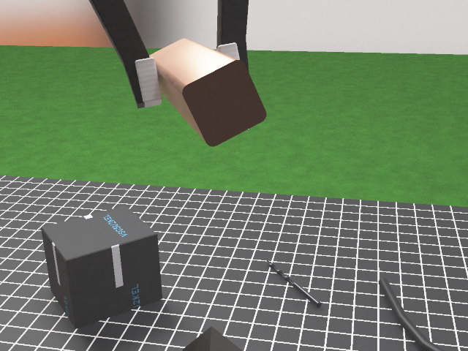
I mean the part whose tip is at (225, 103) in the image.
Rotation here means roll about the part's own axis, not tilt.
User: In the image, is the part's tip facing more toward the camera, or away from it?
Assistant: toward
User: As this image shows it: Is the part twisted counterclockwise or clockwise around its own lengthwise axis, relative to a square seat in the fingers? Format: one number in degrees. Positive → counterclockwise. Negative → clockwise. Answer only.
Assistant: 16
